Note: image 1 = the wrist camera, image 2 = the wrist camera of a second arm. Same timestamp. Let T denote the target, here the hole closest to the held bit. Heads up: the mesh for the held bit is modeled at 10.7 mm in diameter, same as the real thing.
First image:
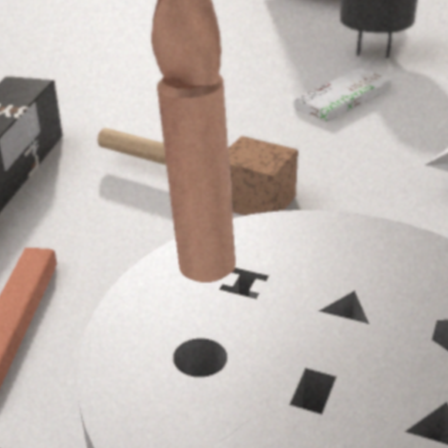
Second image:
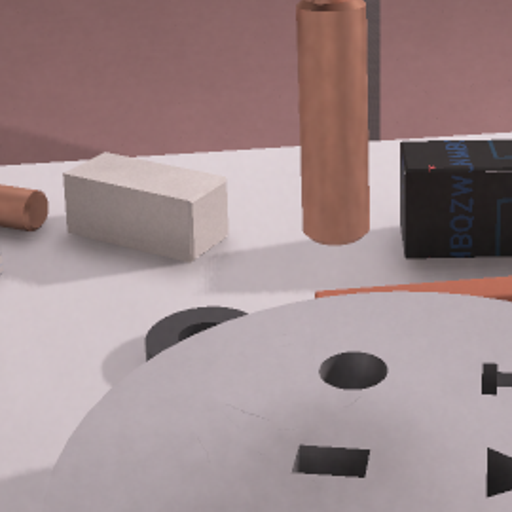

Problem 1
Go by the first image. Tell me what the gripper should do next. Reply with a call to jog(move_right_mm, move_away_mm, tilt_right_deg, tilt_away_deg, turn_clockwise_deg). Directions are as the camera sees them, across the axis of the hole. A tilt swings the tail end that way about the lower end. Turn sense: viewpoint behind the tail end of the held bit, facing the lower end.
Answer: jog(-2.1, 3.3, 3, 0, 0)

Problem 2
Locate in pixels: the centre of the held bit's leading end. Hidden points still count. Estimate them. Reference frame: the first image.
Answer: x=207, y=268

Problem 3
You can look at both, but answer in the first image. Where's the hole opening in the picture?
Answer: x=200, y=357

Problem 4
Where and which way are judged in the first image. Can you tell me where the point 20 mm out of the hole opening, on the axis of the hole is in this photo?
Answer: x=197, y=283

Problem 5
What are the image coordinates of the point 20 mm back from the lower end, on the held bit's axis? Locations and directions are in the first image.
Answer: x=198, y=177

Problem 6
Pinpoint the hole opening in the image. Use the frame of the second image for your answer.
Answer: x=353, y=370

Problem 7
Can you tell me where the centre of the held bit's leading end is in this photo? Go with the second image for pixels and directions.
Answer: x=336, y=234

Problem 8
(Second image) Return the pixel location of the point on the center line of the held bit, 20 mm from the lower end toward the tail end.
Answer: x=333, y=114

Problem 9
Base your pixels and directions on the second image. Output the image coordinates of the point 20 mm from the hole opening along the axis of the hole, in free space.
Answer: x=352, y=262

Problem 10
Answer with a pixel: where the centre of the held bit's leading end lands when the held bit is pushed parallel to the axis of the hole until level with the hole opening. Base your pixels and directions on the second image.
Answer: x=338, y=380

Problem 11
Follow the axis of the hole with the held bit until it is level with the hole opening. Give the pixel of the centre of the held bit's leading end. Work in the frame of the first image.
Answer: x=210, y=368

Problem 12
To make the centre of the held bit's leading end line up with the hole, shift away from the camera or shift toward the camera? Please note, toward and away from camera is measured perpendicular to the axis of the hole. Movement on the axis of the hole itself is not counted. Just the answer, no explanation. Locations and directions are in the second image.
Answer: Away

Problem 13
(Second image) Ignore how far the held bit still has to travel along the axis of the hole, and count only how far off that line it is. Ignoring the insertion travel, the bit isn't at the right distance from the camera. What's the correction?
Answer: Move it farther from the camera.
